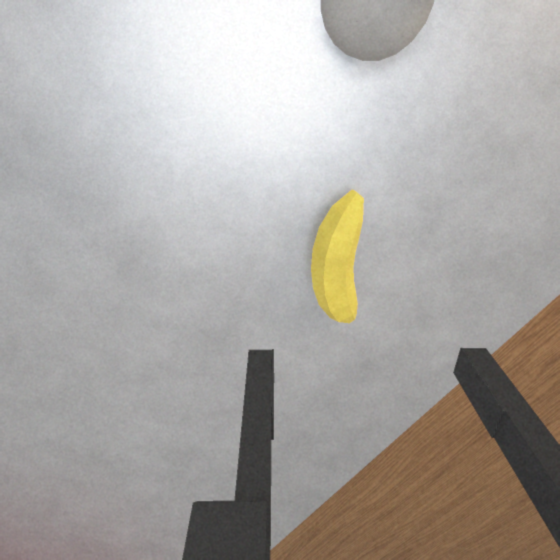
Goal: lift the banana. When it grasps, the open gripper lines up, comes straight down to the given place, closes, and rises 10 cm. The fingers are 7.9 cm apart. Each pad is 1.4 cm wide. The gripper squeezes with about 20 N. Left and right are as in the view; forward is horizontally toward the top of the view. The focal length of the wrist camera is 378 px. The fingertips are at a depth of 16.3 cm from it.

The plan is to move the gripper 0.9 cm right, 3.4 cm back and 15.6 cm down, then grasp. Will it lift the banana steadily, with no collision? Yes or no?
Yes

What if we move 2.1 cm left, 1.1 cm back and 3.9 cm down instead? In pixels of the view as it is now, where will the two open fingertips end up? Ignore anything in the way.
(234, 328) and (382, 327)

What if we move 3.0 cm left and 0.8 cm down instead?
(207, 350) and (383, 349)

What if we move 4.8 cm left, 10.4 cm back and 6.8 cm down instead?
(209, 409) and (318, 408)

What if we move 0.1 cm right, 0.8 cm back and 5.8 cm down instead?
(275, 304) and (412, 303)
